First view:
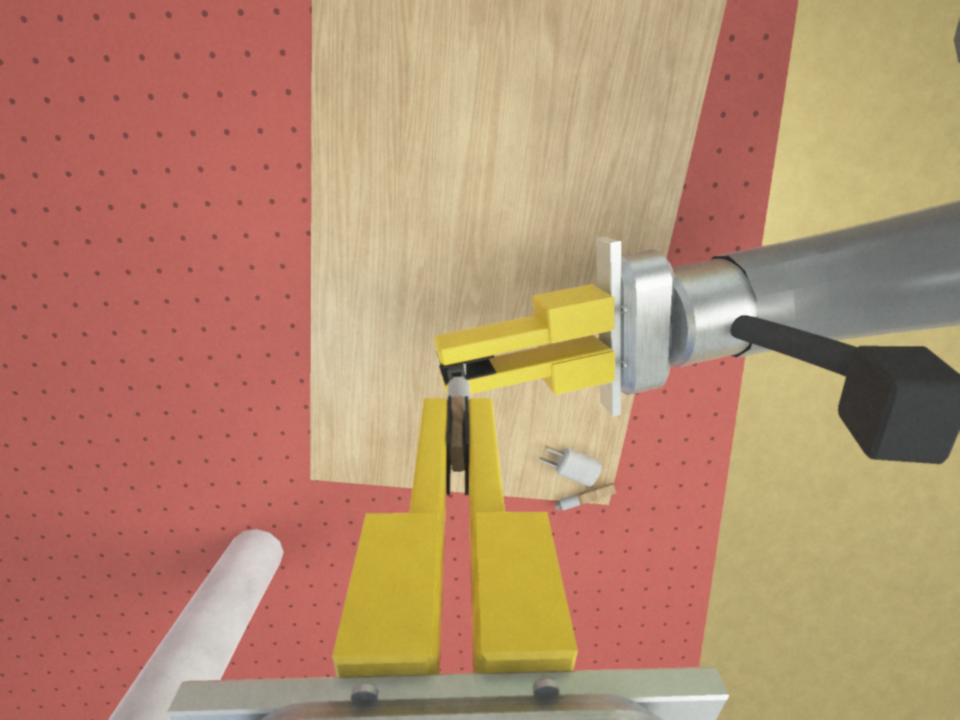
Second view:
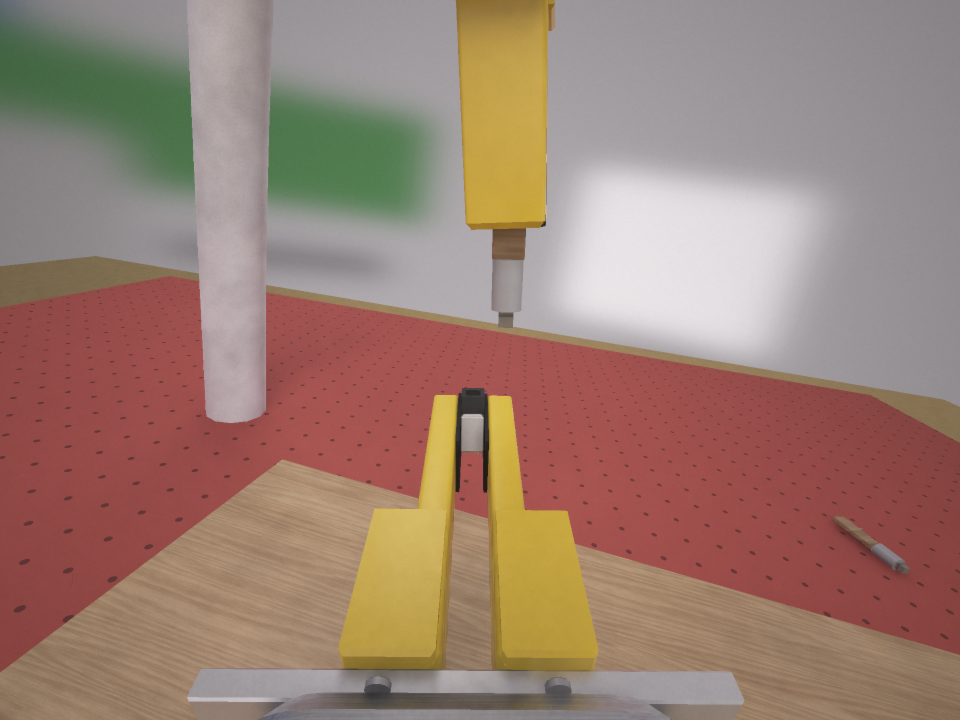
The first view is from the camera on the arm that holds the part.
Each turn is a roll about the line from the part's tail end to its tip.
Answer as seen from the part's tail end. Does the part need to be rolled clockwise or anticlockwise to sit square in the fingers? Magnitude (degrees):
5° clockwise
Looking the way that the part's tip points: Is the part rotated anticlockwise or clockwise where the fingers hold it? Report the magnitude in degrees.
5° anticlockwise
